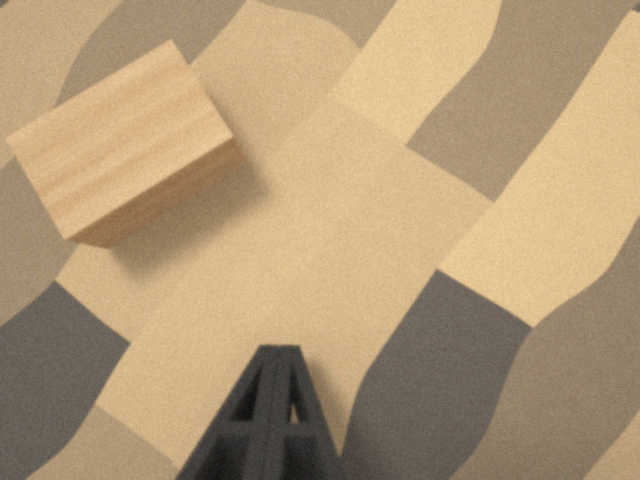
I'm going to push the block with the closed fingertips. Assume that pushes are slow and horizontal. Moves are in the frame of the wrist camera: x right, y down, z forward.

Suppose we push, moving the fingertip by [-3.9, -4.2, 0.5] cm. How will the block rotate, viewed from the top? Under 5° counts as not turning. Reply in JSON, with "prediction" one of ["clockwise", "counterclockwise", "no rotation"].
{"prediction": "clockwise"}
